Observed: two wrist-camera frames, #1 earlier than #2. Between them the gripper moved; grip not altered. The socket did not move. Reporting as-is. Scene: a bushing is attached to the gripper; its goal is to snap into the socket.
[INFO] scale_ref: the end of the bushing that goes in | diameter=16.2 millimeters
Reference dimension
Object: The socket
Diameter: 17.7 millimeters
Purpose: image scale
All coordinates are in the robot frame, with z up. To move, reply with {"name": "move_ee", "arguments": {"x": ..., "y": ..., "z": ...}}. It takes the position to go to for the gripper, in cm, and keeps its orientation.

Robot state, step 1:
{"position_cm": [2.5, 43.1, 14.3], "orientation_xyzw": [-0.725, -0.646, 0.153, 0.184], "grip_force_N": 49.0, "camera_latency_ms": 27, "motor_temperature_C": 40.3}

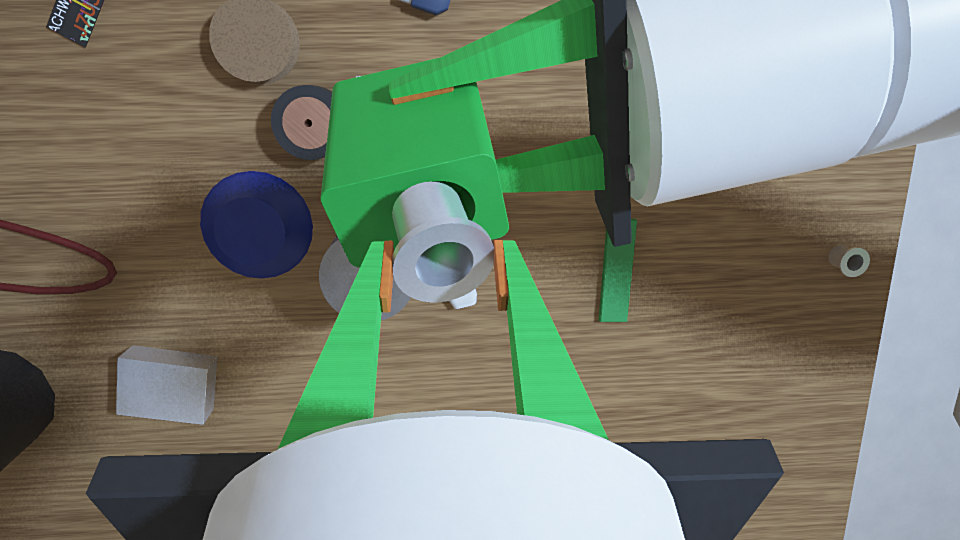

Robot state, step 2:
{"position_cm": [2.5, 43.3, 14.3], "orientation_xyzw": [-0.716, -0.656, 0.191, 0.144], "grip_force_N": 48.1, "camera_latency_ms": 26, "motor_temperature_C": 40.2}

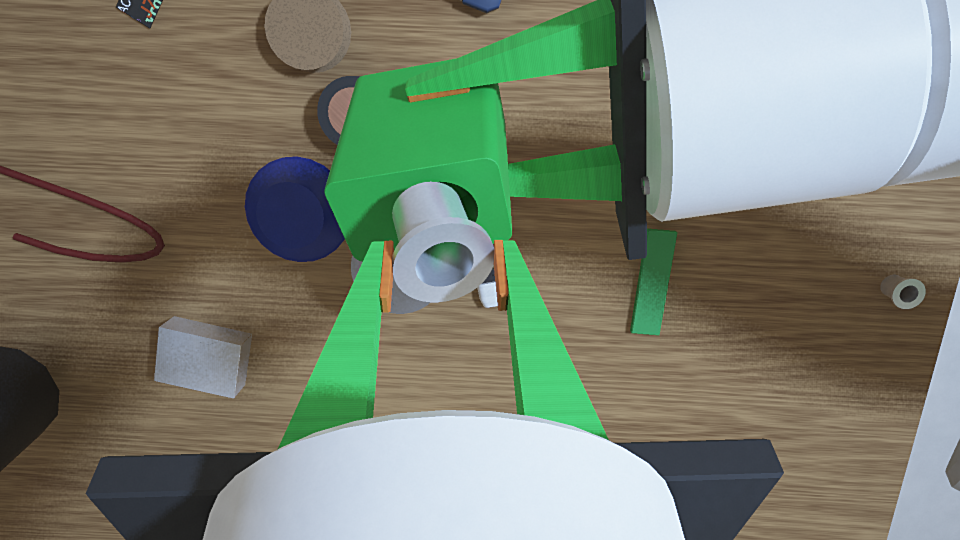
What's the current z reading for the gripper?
14.3

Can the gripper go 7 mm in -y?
{"name": "move_ee", "arguments": {"x": 2.5, "y": 42.6, "z": 14.3}}
